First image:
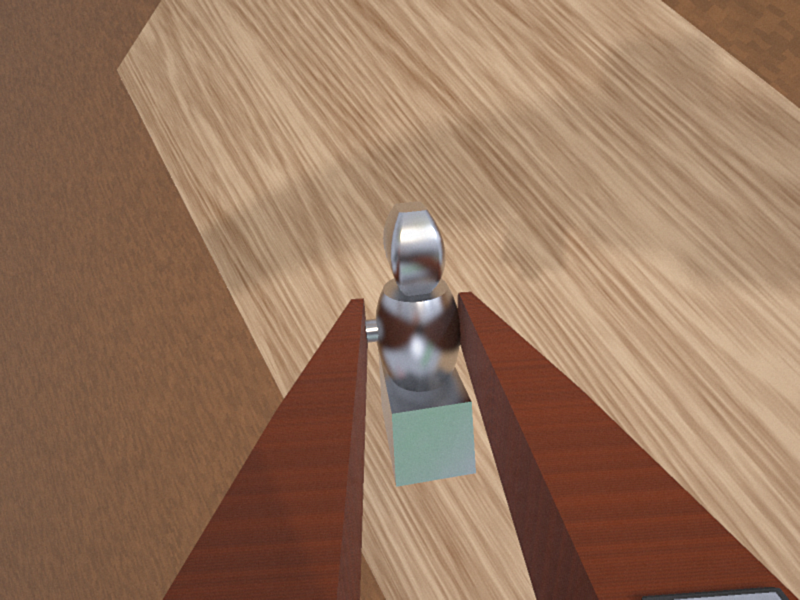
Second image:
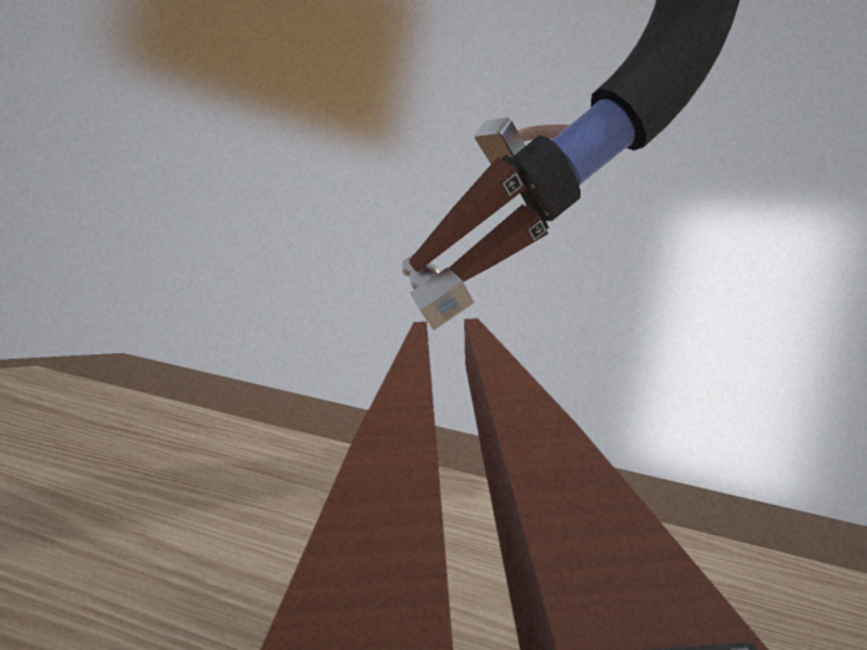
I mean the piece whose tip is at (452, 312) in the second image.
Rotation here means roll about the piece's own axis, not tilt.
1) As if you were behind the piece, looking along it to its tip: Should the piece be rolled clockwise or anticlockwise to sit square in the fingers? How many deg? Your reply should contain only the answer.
Clockwise, 6 degrees
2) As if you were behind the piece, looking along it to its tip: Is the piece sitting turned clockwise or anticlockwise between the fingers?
Anticlockwise
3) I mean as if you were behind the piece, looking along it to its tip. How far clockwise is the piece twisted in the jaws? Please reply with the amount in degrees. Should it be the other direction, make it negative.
-6
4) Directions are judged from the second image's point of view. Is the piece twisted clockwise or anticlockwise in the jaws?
Clockwise
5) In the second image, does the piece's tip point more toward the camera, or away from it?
Toward
